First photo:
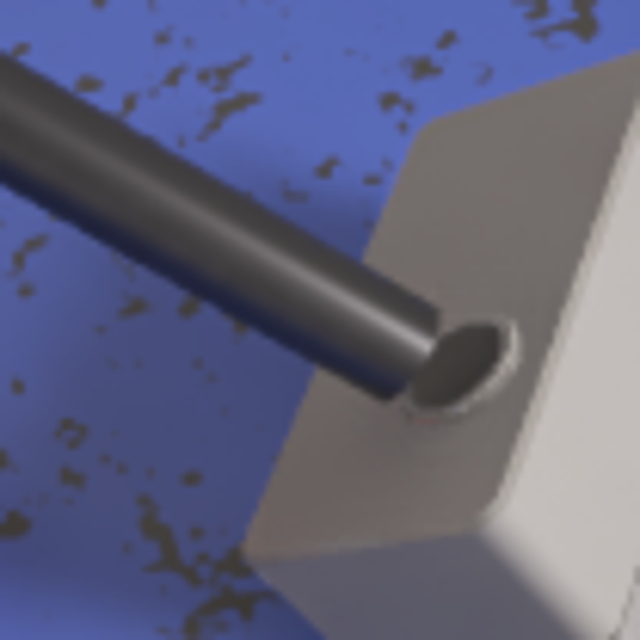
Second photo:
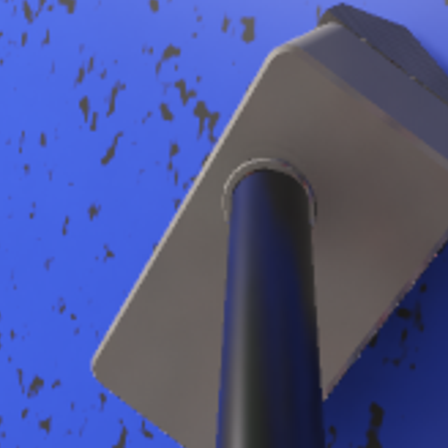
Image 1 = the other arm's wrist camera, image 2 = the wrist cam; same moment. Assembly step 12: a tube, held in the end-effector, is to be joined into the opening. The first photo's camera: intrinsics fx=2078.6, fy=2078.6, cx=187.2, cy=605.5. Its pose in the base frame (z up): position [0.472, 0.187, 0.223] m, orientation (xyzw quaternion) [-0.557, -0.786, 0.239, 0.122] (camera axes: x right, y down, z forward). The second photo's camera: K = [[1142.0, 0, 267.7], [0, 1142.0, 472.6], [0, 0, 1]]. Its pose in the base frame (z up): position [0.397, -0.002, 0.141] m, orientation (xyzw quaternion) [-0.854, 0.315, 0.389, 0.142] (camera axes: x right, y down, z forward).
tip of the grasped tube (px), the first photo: (408, 354)
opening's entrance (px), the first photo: (454, 365)
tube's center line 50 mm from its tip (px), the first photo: (84, 166)
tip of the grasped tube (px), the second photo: (269, 207)
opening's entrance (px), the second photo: (267, 208)
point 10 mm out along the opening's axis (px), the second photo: (248, 222)
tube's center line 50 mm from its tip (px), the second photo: (270, 348)
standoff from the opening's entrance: 7 mm
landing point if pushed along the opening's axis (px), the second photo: (282, 197)
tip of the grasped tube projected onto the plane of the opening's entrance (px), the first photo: (438, 388)
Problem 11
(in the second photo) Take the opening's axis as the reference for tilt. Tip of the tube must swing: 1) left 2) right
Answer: 2
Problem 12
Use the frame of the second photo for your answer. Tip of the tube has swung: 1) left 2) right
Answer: 1
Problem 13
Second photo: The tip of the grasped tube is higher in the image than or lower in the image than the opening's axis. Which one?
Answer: higher
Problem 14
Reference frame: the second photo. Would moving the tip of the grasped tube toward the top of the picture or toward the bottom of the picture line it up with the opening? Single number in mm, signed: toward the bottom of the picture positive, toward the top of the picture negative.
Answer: +2
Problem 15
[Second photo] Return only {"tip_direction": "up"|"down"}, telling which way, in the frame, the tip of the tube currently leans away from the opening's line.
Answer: {"tip_direction": "up"}
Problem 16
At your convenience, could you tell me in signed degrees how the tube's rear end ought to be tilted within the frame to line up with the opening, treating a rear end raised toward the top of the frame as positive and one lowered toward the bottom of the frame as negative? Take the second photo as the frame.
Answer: +8°
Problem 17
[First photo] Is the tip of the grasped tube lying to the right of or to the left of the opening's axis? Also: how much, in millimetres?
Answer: left, 4 mm
